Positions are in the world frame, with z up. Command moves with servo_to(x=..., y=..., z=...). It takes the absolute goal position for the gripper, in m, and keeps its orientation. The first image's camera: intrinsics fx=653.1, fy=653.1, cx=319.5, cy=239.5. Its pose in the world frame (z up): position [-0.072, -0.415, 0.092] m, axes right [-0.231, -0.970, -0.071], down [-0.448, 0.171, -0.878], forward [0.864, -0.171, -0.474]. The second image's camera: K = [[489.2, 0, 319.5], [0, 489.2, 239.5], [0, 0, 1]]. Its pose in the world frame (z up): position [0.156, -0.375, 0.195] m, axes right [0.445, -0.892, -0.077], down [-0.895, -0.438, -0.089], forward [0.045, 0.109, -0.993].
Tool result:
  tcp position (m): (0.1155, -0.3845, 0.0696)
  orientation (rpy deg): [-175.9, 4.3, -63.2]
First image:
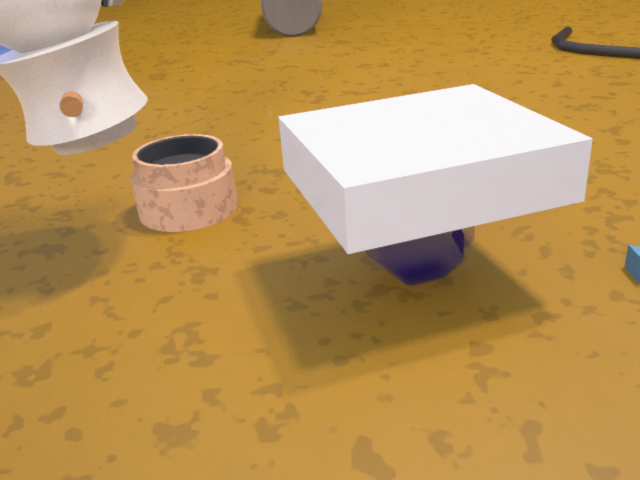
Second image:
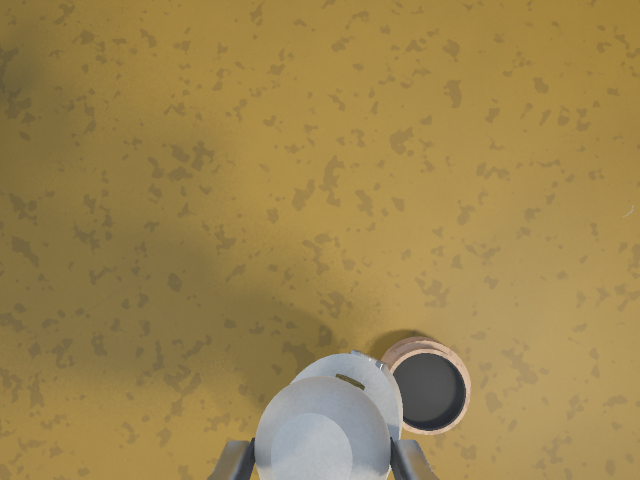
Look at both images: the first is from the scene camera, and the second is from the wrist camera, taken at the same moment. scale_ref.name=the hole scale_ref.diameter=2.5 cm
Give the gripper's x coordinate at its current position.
0.1155 m

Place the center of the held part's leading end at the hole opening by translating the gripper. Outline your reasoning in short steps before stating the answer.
Now at (0.1155, -0.3845, 0.0696)
Move by (0.0186, -0.0211, -0.0132)
x: 0.1155 + 0.0186 = 0.1341
y: -0.3845 - 0.0211 = -0.4056
z: 0.0696 - 0.0132 = 0.0564
Answer: servo_to(x=0.1341, y=-0.4056, z=0.0564)

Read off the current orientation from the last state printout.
[-175.9, 4.3, -63.2]
